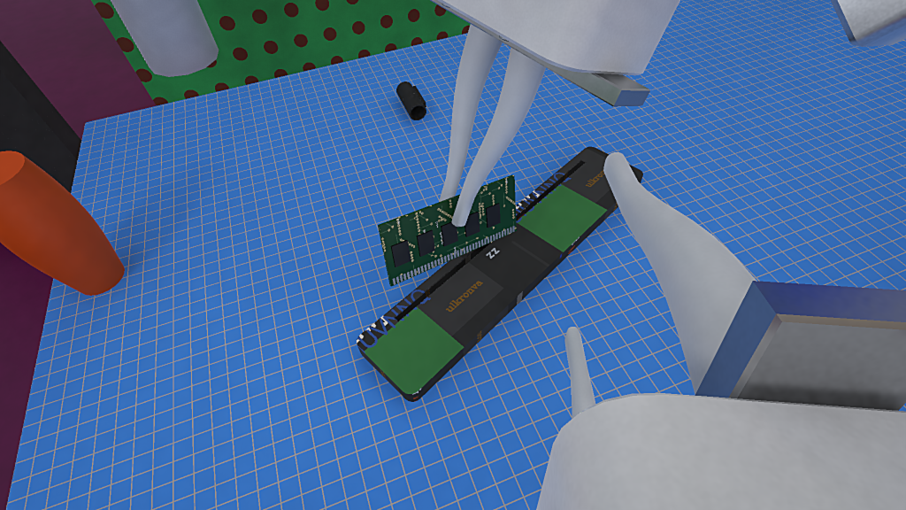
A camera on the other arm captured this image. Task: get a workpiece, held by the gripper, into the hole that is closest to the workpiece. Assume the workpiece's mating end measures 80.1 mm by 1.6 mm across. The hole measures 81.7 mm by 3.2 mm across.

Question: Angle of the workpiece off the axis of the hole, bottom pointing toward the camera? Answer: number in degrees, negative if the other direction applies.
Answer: 21
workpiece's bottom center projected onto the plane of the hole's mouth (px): x=459, y=281
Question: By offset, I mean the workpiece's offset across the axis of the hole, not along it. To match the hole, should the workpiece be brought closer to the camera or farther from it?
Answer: Farther
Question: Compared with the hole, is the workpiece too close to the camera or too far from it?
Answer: Too close
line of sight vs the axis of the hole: 36°
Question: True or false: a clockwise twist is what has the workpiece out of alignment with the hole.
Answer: True
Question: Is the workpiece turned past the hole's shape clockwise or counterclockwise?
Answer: clockwise
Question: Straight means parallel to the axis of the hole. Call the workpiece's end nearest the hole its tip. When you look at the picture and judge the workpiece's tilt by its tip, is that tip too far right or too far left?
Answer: The tip is too far right.
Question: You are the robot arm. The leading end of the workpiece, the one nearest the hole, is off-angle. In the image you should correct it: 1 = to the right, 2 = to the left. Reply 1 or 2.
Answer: 2
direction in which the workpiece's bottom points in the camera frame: [0.10, 0.86, 0.51]
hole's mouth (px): x=450, y=273
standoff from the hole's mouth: 22.8 mm
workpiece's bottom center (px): x=457, y=256
